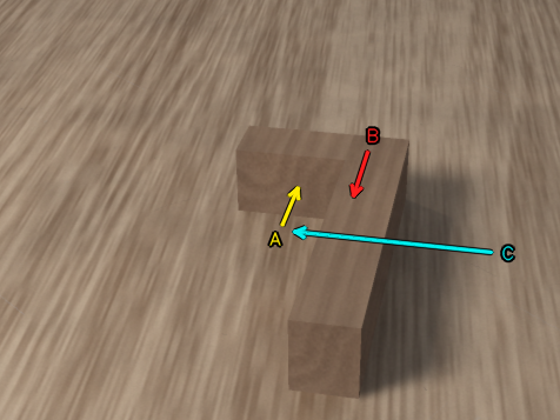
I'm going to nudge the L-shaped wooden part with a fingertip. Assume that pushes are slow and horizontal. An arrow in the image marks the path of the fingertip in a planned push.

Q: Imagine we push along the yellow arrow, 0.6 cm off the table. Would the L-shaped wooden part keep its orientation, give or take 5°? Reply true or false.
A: false
